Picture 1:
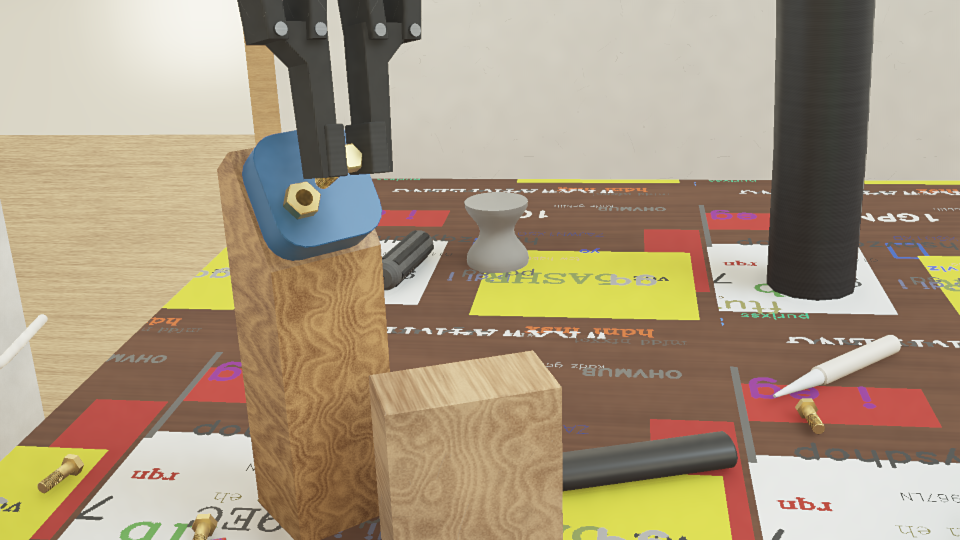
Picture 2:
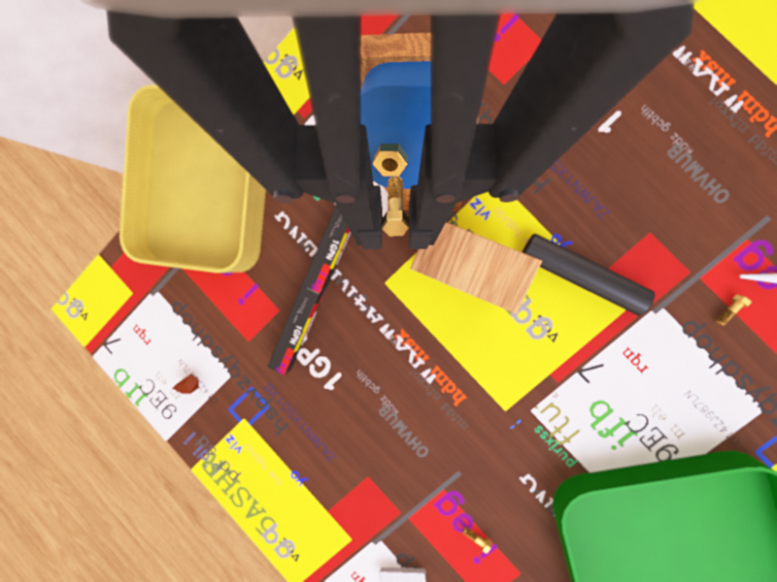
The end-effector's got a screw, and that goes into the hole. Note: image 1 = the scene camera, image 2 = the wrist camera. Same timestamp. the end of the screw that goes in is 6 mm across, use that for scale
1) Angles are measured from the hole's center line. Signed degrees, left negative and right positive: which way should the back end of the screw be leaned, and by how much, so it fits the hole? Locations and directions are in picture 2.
-6.5°
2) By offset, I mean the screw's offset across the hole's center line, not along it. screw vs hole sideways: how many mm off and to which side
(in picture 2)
3.4 mm, right
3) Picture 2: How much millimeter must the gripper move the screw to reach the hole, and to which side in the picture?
3.4 mm to the left
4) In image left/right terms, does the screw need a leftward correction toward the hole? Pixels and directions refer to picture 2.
Yes
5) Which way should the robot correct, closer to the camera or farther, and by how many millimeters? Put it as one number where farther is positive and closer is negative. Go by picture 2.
+1.8 mm
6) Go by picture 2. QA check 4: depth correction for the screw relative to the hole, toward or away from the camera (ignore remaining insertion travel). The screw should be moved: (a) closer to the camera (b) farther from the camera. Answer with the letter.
b
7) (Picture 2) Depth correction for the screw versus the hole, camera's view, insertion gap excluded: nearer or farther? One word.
farther
